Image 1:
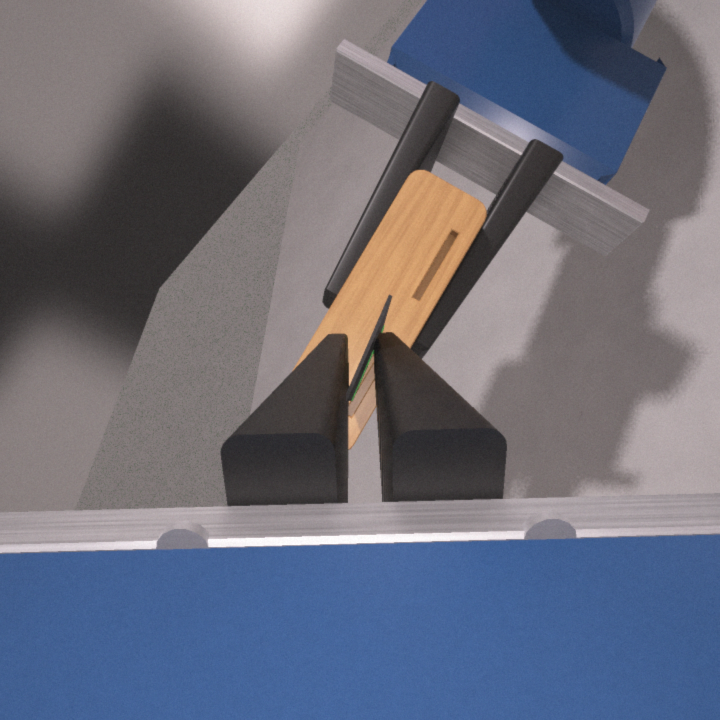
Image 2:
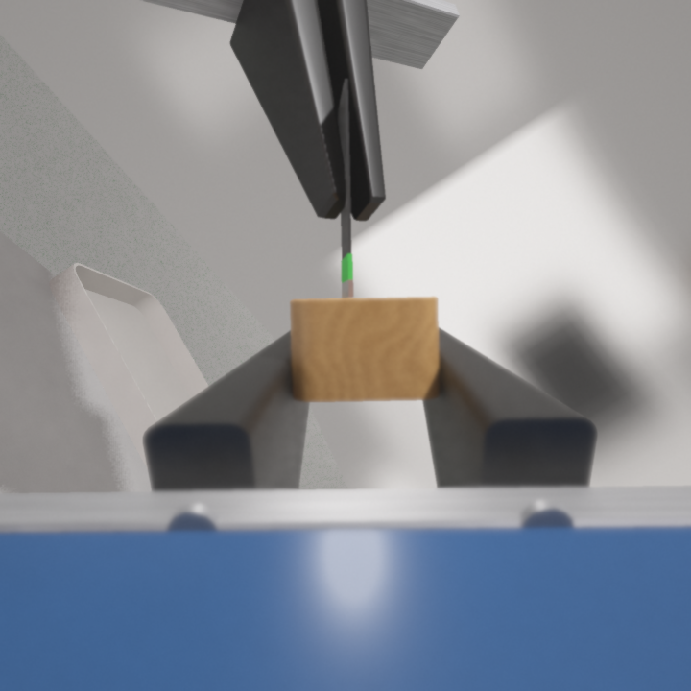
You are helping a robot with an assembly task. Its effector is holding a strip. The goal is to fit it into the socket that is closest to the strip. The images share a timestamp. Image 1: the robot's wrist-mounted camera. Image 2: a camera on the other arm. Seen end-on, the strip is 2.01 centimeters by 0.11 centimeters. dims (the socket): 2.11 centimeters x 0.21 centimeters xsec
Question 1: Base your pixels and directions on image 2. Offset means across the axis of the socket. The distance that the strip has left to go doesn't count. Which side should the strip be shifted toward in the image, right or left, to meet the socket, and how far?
Left, 2.4 mm
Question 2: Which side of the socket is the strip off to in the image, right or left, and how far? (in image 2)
Right, 2.4 mm
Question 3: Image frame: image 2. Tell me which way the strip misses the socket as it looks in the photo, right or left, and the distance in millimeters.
Right, 2.4 millimeters
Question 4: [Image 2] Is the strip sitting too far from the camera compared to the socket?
No
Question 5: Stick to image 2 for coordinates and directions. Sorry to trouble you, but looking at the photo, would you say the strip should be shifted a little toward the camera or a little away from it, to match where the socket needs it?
away
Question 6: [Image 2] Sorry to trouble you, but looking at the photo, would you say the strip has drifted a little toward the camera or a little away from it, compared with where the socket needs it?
toward
